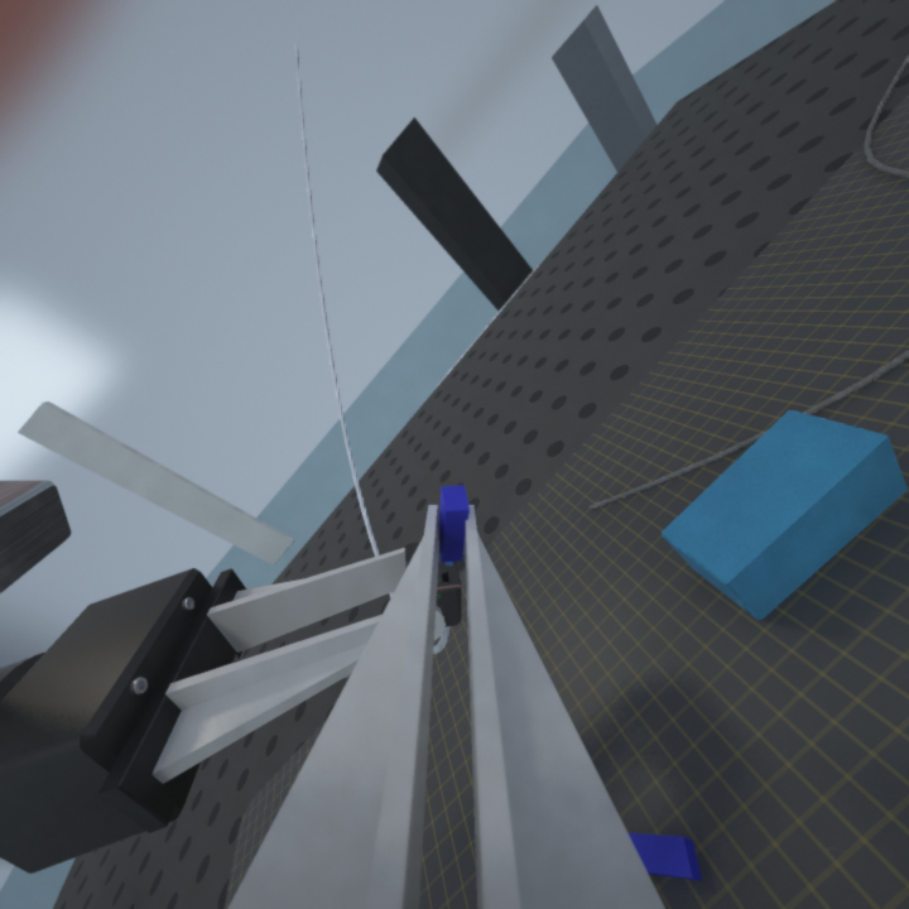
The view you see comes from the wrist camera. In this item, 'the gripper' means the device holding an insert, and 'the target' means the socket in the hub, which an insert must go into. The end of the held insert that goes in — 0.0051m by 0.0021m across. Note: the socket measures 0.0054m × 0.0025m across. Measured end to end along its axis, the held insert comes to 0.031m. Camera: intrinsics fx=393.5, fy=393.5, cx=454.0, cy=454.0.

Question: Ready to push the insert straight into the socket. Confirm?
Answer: No. Tilt the insert's back end 4 degrees to the left and 21 degrees away from the viewer, pivoting on its leading end. Move the insert 1.0 mm to the left and 6.2 mm away from the viewer. Then guide it straight in.
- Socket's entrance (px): (445, 577)
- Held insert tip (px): (448, 559)
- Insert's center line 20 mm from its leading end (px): (452, 521)
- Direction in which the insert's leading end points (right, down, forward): [-0.07, 0.71, 0.70]
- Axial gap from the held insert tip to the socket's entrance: 12.4 mm
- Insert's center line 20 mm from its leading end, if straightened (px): (447, 504)
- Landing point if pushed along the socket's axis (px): (449, 590)
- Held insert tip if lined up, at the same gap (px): (444, 547)
